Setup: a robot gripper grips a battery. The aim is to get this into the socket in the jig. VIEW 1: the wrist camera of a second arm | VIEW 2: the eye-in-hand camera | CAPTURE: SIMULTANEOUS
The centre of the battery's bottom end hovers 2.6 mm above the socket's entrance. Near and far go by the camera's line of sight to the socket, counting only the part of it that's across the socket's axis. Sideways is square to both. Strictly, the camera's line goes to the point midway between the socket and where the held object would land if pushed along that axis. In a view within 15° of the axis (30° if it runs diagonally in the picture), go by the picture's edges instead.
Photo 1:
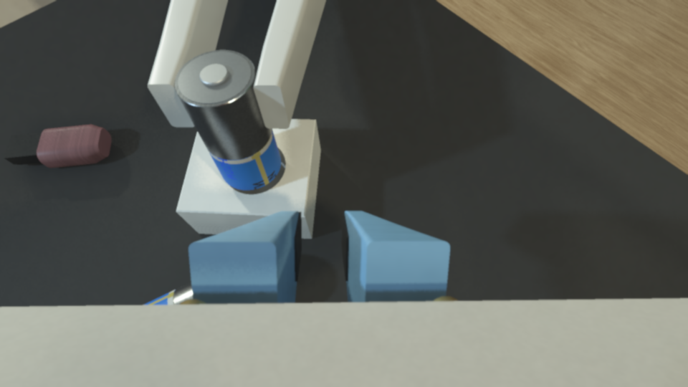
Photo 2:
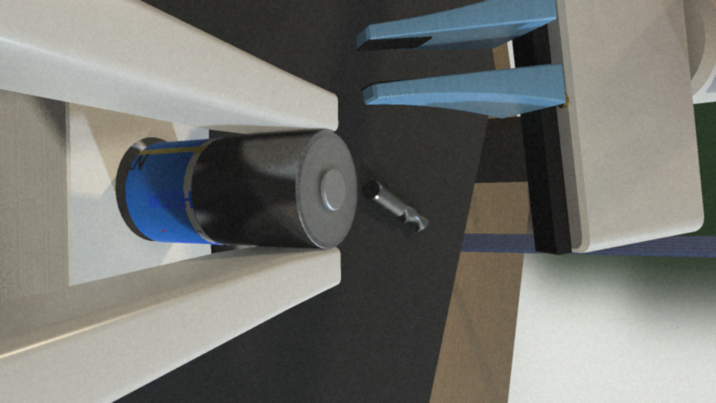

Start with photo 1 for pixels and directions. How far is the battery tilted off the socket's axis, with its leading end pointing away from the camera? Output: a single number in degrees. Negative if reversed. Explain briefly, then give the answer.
If it were straight, the battery would be seen about 33° from end-on
It's seen about 38° from end-on
Its rear end leans 38 - 33 = 5° away from the camera, so its leading end points towards the camera
Final answer: -5

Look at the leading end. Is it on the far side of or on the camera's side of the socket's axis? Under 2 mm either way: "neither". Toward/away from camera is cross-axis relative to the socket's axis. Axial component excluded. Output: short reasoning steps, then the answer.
Photo 1: leading end at (251, 164), socket at (254, 166)
Photo 2: leading end at (165, 192), socket at (156, 189)
Let g be the gap along the axis, d the offset away from photo 1's camera, and s the offset to the right in photo 1
s ≈ -1.1 mm
In photo 1 it looks 1.3 mm out along the axis: 0.54 g + 0.84 d = 1.3
In photo 2 it looks 2.3 mm out along the axis: 0.73 g - 0.59 d - 0.33 s = 2.3
Solving: g = 2.6 mm, d = -0.1 mm
Final answer: neither
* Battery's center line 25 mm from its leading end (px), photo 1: (235, 127)
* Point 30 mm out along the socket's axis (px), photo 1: (235, 126)
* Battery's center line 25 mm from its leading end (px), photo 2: (241, 191)
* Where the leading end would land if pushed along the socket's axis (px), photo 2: (158, 192)
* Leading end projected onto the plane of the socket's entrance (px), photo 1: (252, 167)

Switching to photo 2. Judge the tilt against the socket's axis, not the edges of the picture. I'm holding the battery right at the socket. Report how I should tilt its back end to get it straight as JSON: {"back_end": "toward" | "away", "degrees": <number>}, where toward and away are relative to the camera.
{"back_end": "away", "degrees": 5}

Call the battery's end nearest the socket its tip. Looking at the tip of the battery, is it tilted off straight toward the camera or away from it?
Away

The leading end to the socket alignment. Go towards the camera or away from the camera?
Towards
